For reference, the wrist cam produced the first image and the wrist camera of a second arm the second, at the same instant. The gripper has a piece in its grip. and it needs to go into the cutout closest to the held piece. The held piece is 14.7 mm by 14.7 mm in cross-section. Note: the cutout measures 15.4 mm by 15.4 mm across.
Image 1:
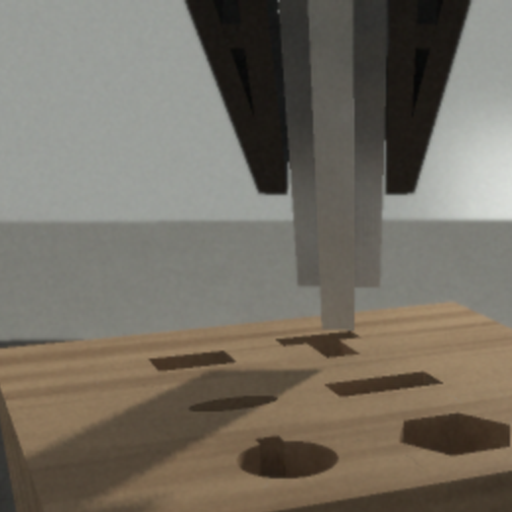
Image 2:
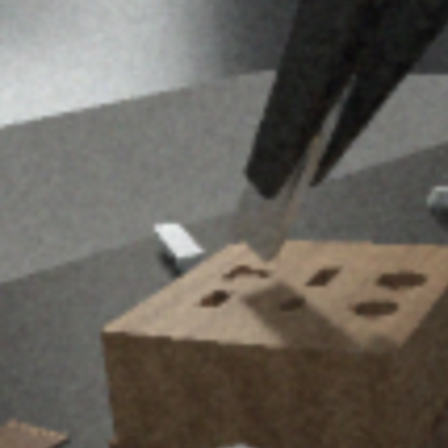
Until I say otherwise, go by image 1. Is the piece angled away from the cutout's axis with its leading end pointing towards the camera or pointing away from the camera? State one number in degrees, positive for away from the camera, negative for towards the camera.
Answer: 33
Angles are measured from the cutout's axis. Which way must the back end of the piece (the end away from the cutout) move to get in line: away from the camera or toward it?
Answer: Away from the camera
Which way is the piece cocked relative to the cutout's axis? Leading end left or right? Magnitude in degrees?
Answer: 0°
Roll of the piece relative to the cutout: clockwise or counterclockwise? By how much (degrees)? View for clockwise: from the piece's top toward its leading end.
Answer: Clockwise, 23°
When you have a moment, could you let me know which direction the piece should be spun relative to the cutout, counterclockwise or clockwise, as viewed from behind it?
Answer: Counterclockwise
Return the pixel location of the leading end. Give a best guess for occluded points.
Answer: x=338, y=298
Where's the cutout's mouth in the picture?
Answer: x=328, y=345
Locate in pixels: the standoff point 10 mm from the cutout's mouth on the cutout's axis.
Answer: x=326, y=289
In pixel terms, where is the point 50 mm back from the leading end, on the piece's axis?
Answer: x=333, y=28
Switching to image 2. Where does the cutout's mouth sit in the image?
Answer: x=250, y=273
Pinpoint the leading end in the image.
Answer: x=256, y=246
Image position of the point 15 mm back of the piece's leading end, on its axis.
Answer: x=271, y=211
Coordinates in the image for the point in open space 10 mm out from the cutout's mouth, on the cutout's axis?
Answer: x=247, y=243
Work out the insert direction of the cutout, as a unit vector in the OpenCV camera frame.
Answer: [0.10, 0.97, 0.20]
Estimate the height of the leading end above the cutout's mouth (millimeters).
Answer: 8.8 mm
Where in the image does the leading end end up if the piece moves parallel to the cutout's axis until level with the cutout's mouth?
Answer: x=258, y=272
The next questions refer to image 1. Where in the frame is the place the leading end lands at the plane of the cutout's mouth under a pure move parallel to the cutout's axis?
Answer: x=339, y=347
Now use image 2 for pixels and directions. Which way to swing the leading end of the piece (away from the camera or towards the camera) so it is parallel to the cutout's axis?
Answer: Towards
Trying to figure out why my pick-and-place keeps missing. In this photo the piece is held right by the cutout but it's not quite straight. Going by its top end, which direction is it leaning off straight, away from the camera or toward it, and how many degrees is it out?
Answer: Toward the camera, 25°
